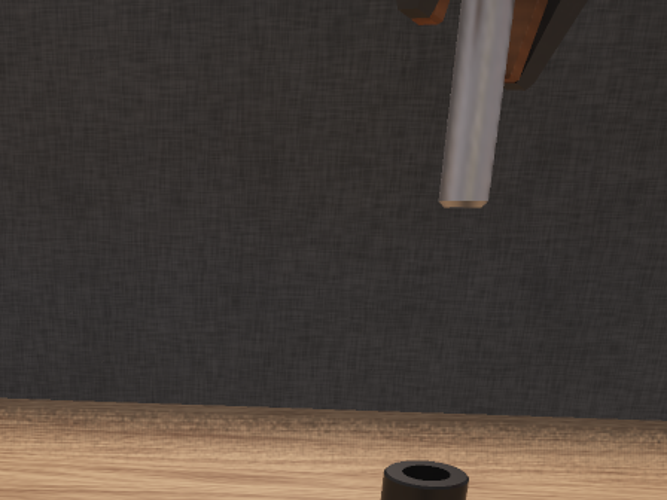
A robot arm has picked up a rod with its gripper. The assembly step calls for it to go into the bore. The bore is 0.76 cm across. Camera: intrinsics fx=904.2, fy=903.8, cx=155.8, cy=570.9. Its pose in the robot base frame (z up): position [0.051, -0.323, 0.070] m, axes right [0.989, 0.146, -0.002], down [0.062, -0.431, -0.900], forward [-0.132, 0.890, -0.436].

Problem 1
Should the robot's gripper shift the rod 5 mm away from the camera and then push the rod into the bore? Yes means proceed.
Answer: No. That move goes the wrong way. Swing the rod's rear end 5 degrees toward the camera, pivoting on its leading end. Move the rod 5 mm toward the camera. Then push it straight in.
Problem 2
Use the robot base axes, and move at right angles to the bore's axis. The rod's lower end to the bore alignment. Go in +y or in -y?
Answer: -y
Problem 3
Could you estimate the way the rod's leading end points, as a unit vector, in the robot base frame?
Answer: [0.00, -0.08, -1.00]
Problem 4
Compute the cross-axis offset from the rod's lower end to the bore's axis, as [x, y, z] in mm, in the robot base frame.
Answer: [-0.8, -5.2, 0.0]
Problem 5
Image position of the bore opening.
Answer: [426, 472]
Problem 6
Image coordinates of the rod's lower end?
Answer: [462, 207]
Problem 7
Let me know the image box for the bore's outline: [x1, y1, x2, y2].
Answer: [402, 465, 450, 481]
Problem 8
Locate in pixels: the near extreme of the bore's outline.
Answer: [425, 480]
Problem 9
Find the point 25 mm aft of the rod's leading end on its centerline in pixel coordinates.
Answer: [486, 12]
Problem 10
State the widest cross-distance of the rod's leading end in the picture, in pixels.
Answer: 37 px
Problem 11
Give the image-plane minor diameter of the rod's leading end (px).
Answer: 1 px
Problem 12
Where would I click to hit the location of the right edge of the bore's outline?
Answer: [450, 475]
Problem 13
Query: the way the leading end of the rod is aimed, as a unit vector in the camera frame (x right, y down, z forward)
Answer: [-0.01, 0.93, 0.36]
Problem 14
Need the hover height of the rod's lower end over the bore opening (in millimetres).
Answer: 40 mm
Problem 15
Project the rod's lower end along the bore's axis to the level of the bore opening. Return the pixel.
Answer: [427, 462]
